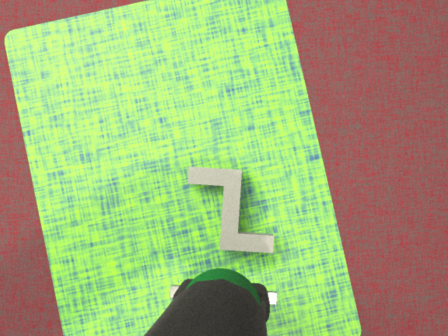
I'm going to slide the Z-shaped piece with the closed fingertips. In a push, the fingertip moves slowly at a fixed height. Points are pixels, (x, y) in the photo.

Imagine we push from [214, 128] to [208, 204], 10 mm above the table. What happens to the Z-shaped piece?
It slides, and turns counterclockwise by about 15° (seen from above).
